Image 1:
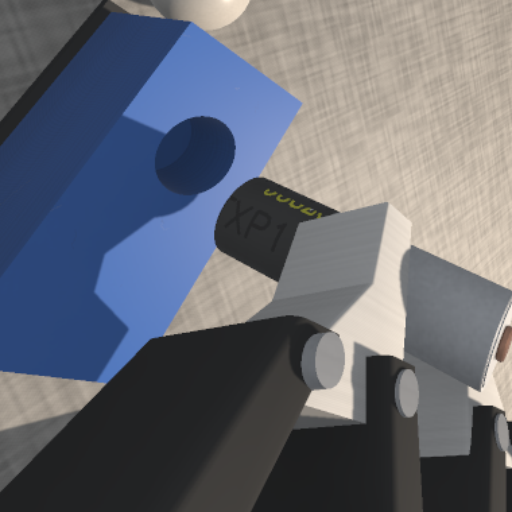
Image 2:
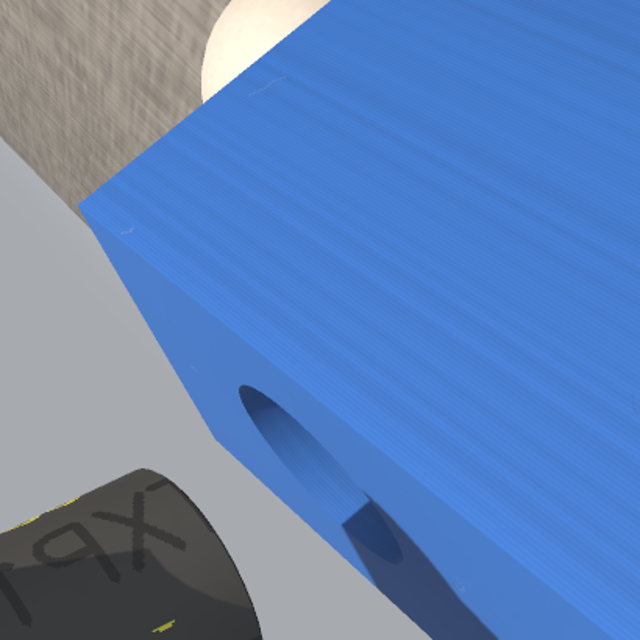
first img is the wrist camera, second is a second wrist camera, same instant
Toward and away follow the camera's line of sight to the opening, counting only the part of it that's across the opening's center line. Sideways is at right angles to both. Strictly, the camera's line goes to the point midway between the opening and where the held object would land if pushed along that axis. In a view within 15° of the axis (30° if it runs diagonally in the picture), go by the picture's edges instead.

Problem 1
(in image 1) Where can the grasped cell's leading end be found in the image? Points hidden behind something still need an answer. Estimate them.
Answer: (244, 213)
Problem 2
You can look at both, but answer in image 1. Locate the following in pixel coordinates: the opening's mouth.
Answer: (197, 155)
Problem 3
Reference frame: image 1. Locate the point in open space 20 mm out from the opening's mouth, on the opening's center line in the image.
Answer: (254, 182)
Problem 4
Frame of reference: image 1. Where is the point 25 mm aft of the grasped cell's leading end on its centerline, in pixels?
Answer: (359, 271)
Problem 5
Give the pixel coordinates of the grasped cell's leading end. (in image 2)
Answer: (196, 575)
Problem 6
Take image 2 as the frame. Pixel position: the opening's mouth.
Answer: (317, 473)
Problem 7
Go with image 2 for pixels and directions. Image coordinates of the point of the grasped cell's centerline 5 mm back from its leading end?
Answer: (126, 610)
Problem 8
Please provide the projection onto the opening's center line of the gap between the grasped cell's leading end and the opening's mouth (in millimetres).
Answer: 12
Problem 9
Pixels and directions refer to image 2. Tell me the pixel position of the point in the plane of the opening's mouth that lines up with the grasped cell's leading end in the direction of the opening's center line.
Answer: (339, 455)
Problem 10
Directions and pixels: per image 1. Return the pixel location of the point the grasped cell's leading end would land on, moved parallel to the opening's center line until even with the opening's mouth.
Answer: (213, 196)
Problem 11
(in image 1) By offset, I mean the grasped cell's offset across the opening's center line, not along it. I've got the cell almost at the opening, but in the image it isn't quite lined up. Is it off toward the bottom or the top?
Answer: bottom
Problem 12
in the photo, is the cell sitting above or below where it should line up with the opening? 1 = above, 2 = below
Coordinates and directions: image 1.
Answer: 2
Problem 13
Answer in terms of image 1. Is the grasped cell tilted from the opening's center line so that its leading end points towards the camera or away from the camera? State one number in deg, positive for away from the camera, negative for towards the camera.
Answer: -20
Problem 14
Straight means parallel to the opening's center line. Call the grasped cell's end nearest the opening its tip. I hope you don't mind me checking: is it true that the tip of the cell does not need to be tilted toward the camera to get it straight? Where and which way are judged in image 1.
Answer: Yes
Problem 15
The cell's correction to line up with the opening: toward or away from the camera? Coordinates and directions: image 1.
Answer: Toward
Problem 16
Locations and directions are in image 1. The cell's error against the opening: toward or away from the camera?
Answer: Away
